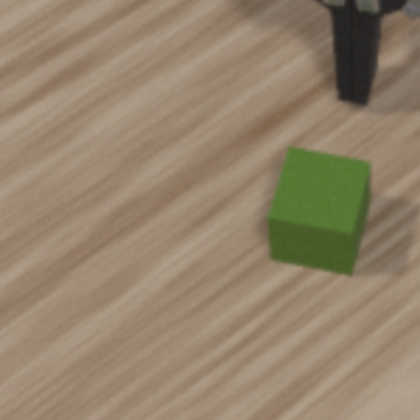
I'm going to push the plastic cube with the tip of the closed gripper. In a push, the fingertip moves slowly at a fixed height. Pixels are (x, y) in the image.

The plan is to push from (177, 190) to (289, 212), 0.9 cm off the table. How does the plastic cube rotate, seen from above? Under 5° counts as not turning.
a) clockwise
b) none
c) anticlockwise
b
